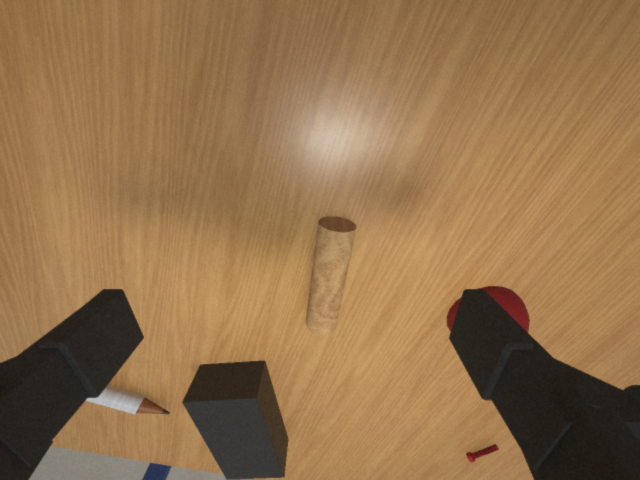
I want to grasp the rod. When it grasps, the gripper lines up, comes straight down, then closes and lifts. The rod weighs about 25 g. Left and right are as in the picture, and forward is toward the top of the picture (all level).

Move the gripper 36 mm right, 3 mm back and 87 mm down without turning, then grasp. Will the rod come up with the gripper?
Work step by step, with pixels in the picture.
Open fingertips: [279, 221] and [448, 221]
Their height above the table: 11 mm
Way in: clear.
The fingers overlap it by 14 mm from their tips.
Width at the pads: 25 mm
Once gripped, the pads press on it about 10° from head-on.
Weight: about 25 g
Center of mass: [328, 278], 41 mm horizontally from the middle of where it's gripped
The pads can hold that.
Answer: Yes.
